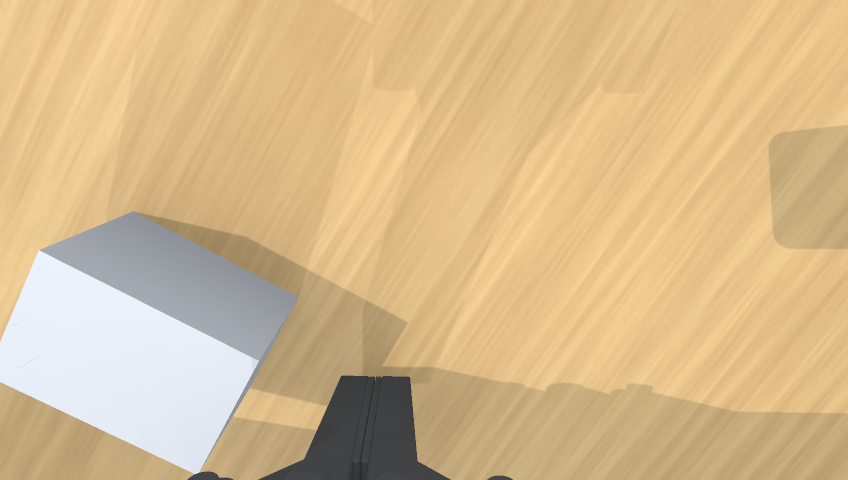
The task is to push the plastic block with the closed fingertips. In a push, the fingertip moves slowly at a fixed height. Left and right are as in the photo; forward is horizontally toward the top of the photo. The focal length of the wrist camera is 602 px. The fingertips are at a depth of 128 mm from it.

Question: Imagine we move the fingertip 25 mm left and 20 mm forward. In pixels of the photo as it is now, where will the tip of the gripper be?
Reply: (254, 325)

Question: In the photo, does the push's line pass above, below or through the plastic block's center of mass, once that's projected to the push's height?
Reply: Above it

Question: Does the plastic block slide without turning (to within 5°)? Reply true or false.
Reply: false
